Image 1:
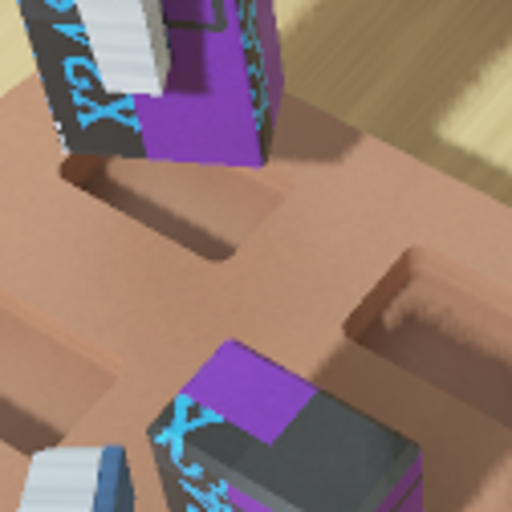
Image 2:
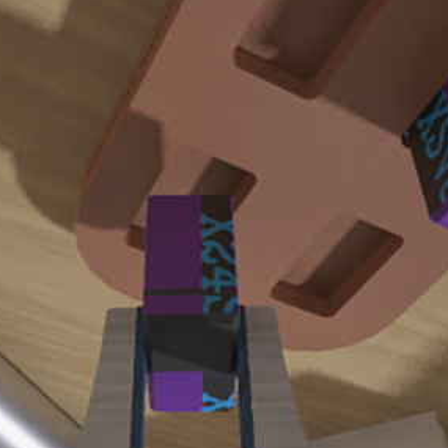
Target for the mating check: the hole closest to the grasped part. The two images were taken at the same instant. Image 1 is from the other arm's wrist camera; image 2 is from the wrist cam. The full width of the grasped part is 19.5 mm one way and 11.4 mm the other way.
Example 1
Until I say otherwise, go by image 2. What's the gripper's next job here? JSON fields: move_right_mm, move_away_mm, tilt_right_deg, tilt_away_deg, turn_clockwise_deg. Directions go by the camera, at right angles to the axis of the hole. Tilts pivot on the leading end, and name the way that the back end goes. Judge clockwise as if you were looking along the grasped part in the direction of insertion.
{"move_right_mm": -0.5, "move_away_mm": 1.2, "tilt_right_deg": -1, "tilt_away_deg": 0, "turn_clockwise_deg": 27}

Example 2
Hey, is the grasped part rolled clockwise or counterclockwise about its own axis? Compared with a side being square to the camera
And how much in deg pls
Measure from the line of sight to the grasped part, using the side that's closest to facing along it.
0°
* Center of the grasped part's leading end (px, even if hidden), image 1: (175, 120)
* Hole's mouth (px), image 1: (176, 176)
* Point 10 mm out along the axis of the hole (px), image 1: (161, 105)
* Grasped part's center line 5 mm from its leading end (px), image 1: (167, 83)
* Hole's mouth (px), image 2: (187, 211)
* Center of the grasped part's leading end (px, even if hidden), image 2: (190, 244)
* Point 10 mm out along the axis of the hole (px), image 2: (186, 256)
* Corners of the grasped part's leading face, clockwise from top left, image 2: (153, 195), (225, 194), (222, 287), (158, 287)
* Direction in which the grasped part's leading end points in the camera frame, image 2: [0.00, -0.77, 0.64]
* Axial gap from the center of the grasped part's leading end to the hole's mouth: 8.7 mm
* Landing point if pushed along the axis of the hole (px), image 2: (190, 204)
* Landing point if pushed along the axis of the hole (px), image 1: (187, 181)
